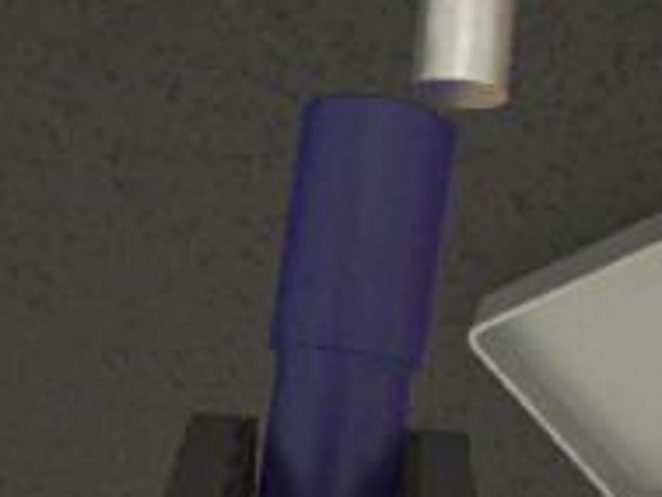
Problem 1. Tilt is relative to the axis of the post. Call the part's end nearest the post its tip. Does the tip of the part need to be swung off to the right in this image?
No.
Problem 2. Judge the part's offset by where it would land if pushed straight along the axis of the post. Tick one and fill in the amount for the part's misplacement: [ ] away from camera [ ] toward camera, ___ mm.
Away from camera, 6 mm
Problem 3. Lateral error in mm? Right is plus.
-7 mm
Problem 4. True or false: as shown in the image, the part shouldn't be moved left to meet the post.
True
